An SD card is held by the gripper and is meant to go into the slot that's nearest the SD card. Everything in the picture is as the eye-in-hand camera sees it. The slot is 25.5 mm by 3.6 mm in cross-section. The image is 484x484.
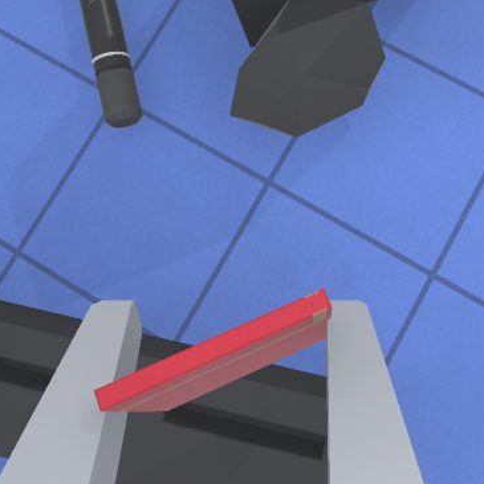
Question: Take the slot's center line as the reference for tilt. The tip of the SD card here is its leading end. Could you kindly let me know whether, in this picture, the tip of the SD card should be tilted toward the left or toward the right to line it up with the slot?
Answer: The tip should be tilted toward the right.
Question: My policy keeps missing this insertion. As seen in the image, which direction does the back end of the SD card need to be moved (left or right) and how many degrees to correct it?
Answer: Left, 3 degrees
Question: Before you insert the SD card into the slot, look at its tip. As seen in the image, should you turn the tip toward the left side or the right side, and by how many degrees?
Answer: The right side, 3 degrees
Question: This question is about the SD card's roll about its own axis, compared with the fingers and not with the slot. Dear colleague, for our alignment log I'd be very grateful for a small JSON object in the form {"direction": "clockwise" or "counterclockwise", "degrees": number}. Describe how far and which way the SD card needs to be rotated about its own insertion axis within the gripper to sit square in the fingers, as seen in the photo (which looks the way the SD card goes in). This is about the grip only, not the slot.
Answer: {"direction": "clockwise", "degrees": 24}
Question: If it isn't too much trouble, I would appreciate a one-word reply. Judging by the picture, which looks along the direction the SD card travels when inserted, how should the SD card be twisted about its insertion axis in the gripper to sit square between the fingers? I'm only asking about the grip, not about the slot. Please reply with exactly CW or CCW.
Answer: CW
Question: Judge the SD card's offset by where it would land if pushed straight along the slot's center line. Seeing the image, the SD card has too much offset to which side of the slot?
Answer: The right
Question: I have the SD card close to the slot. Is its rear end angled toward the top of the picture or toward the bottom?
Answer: Top
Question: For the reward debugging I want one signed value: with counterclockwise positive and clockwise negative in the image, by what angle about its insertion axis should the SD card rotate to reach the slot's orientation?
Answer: -36°
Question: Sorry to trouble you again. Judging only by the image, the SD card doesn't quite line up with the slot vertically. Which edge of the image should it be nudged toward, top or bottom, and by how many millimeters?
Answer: Bottom, 10.7 mm
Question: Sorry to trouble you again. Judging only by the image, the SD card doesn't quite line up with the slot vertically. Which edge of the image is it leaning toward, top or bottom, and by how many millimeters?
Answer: Top, 10.7 mm
